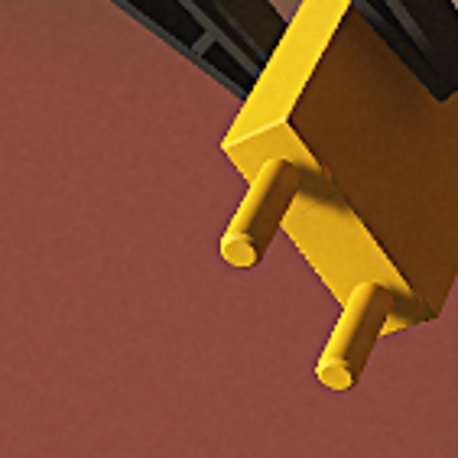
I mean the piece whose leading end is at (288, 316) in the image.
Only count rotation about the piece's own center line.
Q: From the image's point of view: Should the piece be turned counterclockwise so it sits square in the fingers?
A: Yes
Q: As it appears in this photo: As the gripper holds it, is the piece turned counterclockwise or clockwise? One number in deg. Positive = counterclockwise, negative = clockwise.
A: -18
